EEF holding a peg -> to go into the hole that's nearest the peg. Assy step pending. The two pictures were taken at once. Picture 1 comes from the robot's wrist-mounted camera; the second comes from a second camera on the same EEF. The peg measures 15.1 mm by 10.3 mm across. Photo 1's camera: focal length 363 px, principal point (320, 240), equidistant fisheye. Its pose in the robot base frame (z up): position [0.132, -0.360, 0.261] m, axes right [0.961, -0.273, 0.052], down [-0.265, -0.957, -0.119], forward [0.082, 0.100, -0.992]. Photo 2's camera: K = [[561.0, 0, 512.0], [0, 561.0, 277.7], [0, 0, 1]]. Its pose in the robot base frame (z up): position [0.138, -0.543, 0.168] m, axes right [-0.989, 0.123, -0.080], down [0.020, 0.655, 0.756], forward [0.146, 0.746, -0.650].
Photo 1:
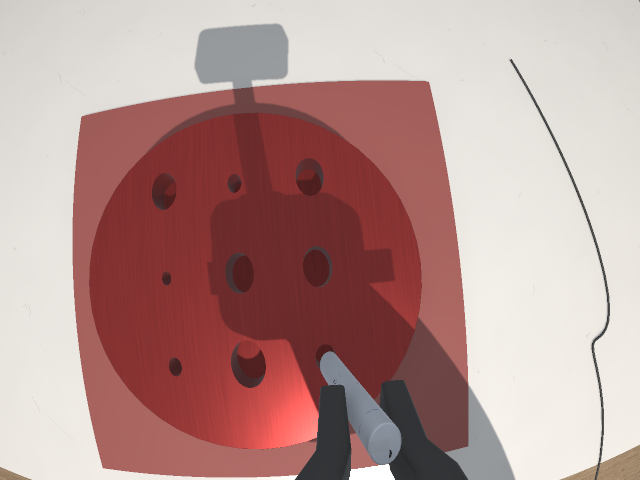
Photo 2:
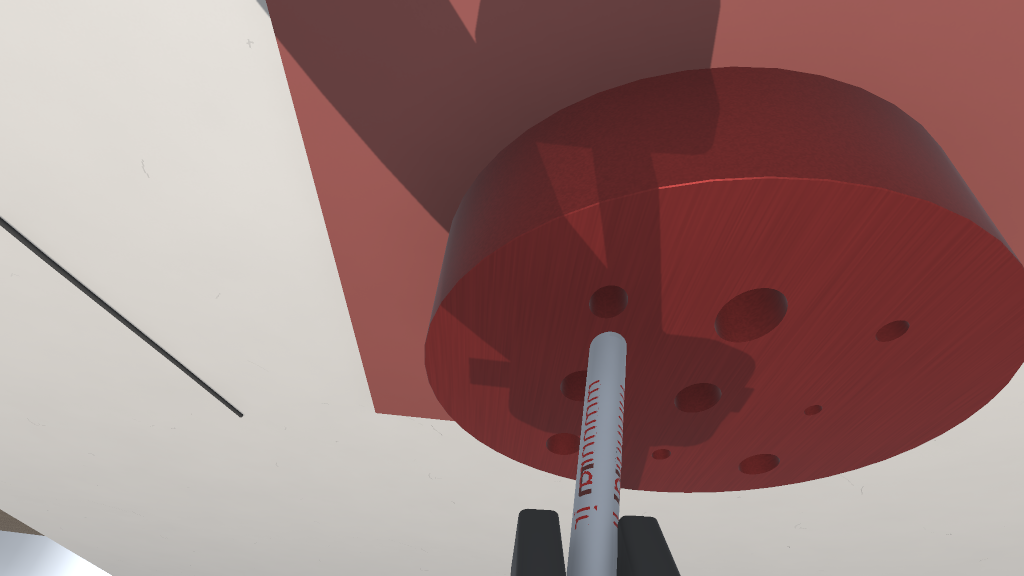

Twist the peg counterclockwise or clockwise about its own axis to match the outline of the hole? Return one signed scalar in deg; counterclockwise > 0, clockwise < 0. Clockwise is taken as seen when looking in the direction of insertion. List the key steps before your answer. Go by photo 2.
Across its tip, its midline runs from (592, 343) to (623, 350)
Matched to the hole, that would run from (592, 344) to (623, 349)
So it's rolled about 2° clockwise
Answer: +2

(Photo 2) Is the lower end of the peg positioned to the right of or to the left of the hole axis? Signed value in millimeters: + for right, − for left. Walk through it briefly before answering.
Tip at (608, 346), hole at (608, 302)
Gap along the axis ≈ 16.7 mm
Pushed straight in, it lands at (606, 301)
Its miss has a component of 2.1 px left
Scale that way ≈ 3.27 px/mm
Offset = 2.1 / 3.27 = 0.6 mm
Answer: -0.6

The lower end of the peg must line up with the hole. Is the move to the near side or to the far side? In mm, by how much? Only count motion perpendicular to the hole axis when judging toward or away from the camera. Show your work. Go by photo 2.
Photo 2: tip at (608, 346), hole at (608, 302)
Photo 1: tip at (329, 365), hole at (326, 358)
Let g be the gap along the axis, d the offset away from photo 2's camera, and s the offset to the right in photo 2
s ≈ -0.6 mm
In photo 2 it looks 12.9 mm out along the axis: 0.78 g + 0.62 d = 12.9
In photo 1 it looks 3.9 mm out along the axis: 0.22 g - 0.98 d - 0.01 s = 3.9
Solving: g = 16.7 mm, d = -0.2 mm
Answer: Far side, 0.2 mm

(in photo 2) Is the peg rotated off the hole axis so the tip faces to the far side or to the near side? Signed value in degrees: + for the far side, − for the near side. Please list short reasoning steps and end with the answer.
If it were straight, the peg would be seen about 56° from end-on
It's seen about 51° from end-on
Its tail end leans 56 - 51 = 5° to the near side, so its tip points to the far side
Answer: +5

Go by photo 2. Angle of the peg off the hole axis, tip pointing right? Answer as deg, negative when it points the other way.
+5

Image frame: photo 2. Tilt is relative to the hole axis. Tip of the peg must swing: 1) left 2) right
1

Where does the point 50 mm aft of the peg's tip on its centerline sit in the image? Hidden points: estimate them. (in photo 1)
(353, 399)

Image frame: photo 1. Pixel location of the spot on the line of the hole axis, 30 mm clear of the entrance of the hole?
(330, 370)

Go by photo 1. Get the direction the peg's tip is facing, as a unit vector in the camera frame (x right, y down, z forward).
[-0.16, 0.06, 0.99]

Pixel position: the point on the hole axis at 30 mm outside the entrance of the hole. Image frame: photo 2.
(611, 387)

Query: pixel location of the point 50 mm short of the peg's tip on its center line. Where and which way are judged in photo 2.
(595, 517)

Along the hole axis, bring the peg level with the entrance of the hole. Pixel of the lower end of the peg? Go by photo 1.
(327, 358)
